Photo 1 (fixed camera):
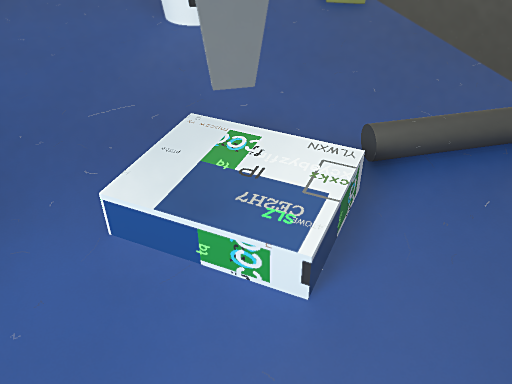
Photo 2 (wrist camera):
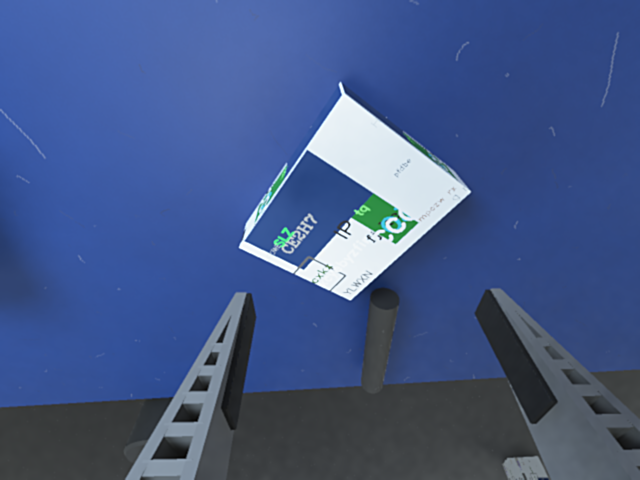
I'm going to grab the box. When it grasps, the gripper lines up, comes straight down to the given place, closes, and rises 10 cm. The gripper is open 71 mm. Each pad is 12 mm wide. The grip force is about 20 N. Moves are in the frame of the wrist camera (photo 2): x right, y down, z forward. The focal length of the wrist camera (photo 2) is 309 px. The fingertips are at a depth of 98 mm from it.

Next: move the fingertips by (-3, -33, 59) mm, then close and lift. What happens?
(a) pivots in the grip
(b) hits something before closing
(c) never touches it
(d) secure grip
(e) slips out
b

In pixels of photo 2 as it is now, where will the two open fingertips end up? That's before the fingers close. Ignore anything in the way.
(272, 215) and (412, 213)

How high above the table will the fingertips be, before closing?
9 mm
